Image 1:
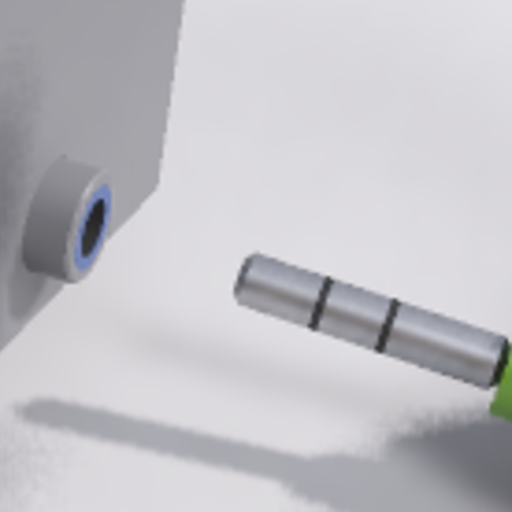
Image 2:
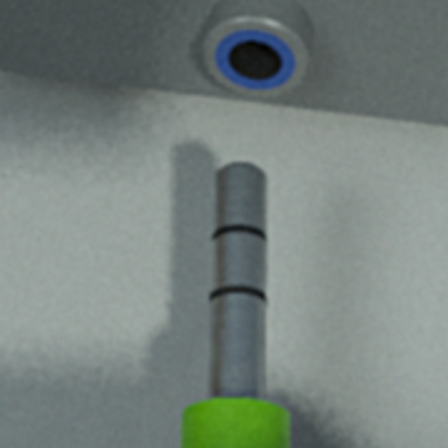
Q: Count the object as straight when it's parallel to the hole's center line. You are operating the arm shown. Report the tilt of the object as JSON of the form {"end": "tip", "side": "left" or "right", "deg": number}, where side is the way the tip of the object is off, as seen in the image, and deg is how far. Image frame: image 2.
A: {"end": "tip", "side": "left", "deg": 8}
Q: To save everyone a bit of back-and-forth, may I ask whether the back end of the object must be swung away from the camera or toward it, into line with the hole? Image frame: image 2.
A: Toward
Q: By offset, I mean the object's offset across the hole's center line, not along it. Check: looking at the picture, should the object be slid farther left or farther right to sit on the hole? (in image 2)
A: Farther left
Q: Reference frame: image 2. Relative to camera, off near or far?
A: Far
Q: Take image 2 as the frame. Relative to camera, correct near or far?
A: Near
